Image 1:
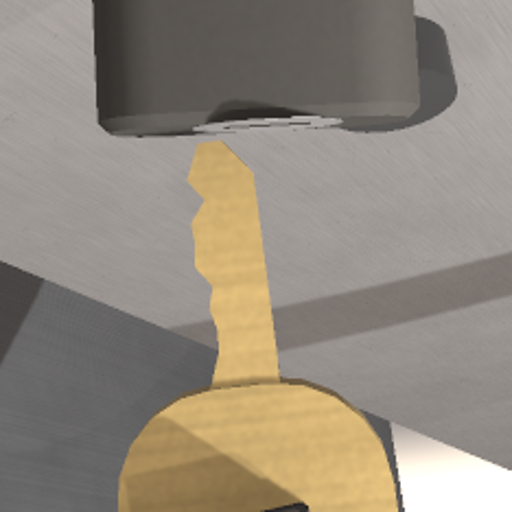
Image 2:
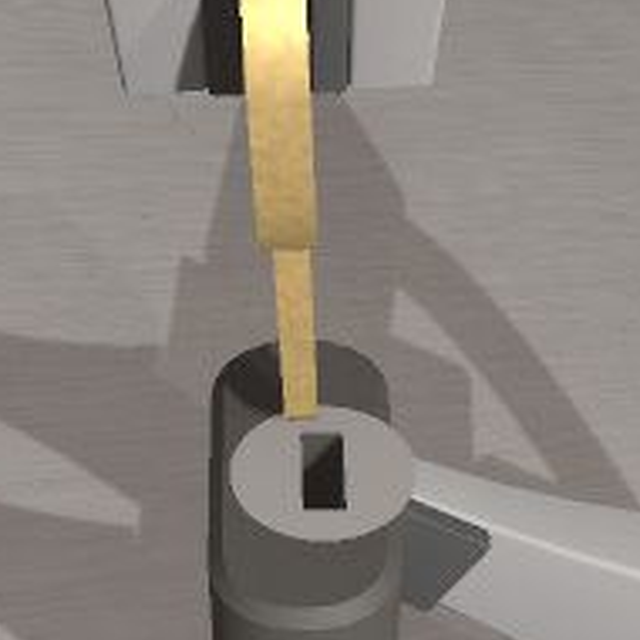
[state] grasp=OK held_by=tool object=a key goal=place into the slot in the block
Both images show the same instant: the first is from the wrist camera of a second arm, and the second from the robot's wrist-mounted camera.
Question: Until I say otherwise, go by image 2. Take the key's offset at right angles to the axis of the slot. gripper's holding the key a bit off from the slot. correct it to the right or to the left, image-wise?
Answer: to the right
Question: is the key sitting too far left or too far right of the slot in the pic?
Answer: too far left
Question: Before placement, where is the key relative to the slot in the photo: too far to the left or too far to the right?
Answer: It's too far to the left.
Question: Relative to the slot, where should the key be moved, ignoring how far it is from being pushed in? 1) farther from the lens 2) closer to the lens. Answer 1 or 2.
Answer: 2
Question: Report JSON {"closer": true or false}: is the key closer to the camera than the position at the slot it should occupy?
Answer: {"closer": false}
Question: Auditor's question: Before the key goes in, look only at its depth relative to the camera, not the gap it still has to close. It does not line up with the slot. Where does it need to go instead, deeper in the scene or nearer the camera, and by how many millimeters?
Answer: Nearer the camera, 4.9 mm
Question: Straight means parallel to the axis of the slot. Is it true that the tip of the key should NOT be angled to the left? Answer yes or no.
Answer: no
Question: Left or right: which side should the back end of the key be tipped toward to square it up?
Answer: Right
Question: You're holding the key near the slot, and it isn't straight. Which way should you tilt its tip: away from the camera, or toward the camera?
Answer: toward
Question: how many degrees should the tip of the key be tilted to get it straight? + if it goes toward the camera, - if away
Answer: +4°
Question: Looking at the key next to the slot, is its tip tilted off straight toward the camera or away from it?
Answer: Its tip is tilted off away from the camera.
